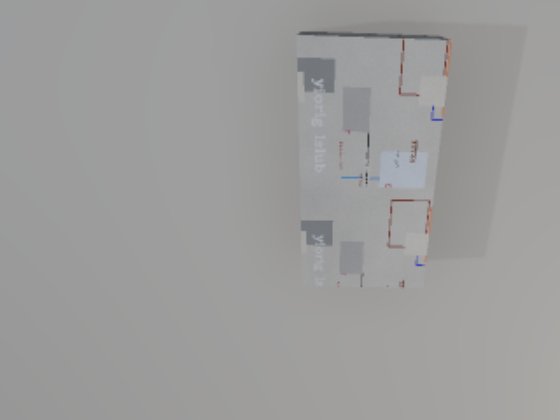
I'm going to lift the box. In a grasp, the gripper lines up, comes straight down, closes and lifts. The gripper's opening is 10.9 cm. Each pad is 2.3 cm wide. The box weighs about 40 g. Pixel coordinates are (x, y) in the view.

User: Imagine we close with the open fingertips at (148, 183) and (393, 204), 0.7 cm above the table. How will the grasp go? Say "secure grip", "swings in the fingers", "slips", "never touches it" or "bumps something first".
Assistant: bumps something first
